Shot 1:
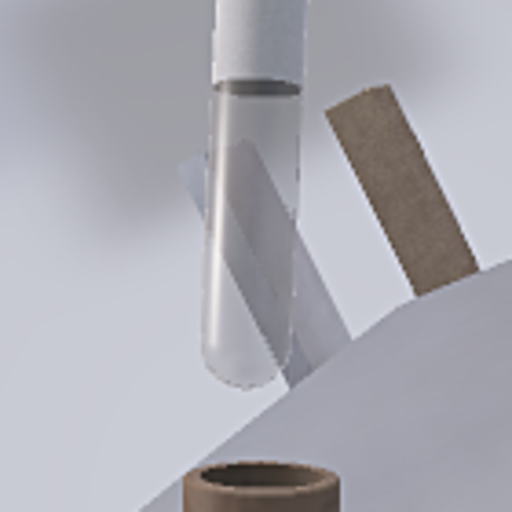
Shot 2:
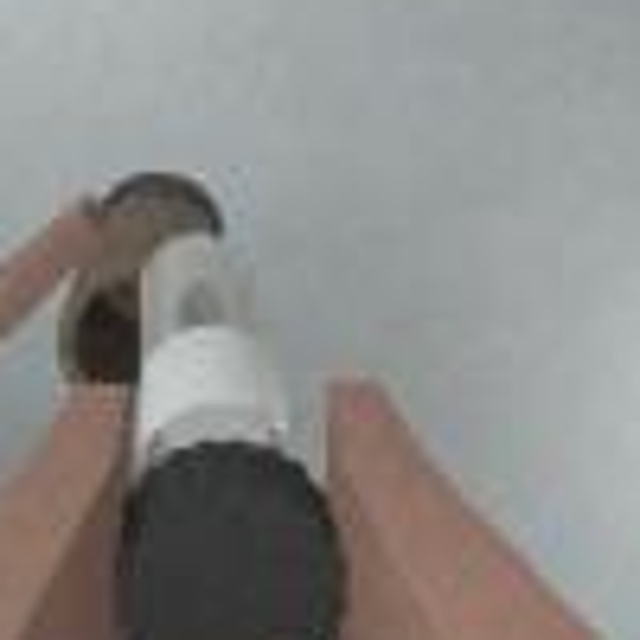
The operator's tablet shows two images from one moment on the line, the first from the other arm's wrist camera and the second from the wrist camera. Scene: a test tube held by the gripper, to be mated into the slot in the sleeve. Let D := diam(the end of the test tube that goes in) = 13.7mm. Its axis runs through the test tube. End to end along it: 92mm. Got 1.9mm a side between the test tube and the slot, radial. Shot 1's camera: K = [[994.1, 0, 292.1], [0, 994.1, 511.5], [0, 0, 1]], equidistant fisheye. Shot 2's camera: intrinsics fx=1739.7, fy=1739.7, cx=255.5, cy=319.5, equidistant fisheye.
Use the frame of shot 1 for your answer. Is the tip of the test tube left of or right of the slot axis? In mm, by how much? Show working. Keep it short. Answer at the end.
Tip at (243, 387), slot at (261, 475)
Gap along the axis ≈ 10.7 mm
Pushed straight in, it lands at (243, 457)
Its miss has a component of 18.9 px left
Scale that way ≈ 6.84 px/mm
Offset = 18.9 / 6.84 = 2.8 mm
Answer: Left, 2.8 mm
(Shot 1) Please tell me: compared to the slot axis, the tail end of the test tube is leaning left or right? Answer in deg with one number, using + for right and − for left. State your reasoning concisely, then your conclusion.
Tip at (243, 387)
50 mm back along its center line: (259, 61)
If it were straight, that would be at (249, 59)
The difference has a component of 10.0 px right
At about 6.7 px/mm, that's 10.0 / 6.7 = 1.5 mm
Its tail end leans asin(1.5 / 50) = 2° that way, so its tip points left
Answer: 2
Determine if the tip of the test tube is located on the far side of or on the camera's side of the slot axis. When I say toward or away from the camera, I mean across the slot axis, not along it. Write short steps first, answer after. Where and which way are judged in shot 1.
Shot 1: tip at (243, 387), slot at (261, 475)
Shot 2: tip at (196, 277), slot at (140, 343)
Let g be the gap along the axis, d the offset away from shot 1's camera, and s the offset to the right in shot 1
s ≈ -2.8 mm
In shot 1 it looks 13.2 mm out along the axis: 0.98 g + 0.2 d = 13.2
In shot 2 it looks -9.0 mm out along the axis: 0.29 g - 0.78 d + 0.55 s = -9.0
Solving: g = 10.7 mm, d = 13.5 mm
Answer: Far side
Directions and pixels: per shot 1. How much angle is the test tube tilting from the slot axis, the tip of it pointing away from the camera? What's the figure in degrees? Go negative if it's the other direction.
-2
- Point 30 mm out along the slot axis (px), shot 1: (264, 258)
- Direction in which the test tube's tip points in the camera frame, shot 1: [-0.05, 0.98, 0.21]
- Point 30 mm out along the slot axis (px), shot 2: (127, 418)
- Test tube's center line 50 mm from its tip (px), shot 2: (211, 408)
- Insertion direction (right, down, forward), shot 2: [-0.02, -0.27, 0.96]
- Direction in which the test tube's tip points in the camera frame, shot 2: [-0.06, -0.27, 0.96]
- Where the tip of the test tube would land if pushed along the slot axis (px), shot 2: (198, 257)
